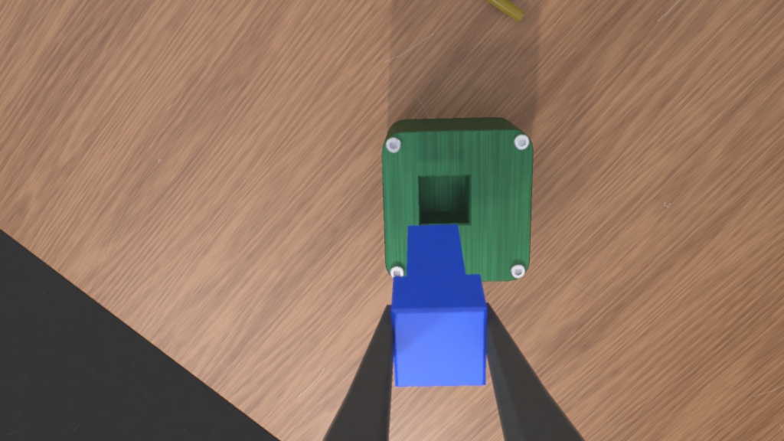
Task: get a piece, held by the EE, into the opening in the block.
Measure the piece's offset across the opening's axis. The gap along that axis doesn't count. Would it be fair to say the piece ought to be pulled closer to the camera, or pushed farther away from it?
pulled
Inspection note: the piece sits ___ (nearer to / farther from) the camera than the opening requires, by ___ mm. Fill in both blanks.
Farther from, 11.4 mm
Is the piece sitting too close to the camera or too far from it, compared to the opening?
Too far
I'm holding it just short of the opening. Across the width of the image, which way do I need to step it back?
To the right.
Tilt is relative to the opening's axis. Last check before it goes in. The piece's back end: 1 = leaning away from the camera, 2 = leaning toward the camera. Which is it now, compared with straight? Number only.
1
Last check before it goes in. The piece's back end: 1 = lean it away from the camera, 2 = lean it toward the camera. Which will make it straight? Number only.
2
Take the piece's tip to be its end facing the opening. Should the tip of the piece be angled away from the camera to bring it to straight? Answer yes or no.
yes
